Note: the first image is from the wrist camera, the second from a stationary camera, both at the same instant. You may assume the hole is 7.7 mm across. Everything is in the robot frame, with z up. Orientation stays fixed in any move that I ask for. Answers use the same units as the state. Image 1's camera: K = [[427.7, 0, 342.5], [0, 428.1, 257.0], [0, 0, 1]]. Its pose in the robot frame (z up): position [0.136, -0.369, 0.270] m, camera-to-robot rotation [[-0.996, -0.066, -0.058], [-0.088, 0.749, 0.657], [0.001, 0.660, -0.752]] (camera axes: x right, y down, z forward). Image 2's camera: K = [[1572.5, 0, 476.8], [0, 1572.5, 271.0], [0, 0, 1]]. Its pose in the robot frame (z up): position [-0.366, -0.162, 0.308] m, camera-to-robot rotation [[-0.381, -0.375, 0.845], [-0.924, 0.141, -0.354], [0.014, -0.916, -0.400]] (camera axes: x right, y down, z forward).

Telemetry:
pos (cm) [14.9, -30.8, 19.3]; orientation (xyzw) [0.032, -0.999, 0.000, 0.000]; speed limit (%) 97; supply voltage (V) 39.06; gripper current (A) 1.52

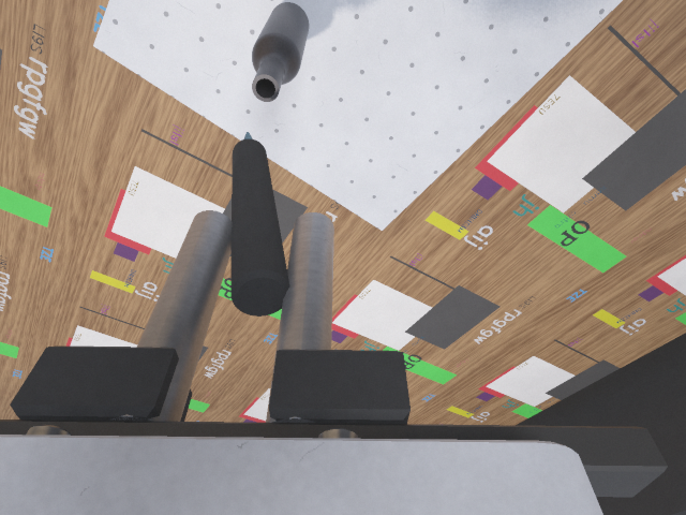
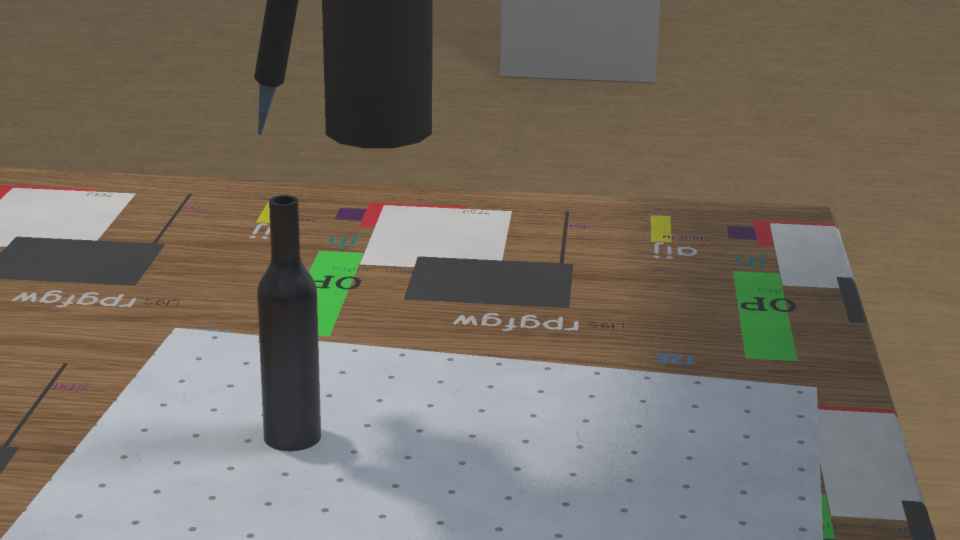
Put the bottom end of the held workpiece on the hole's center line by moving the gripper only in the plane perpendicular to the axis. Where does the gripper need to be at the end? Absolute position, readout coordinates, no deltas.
[14.6, -31.5, 19.3]

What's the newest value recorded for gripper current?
1.52 A

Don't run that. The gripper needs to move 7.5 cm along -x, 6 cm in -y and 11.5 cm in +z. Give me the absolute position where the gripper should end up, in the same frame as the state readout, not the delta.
[7.4, -36.8, 30.8]
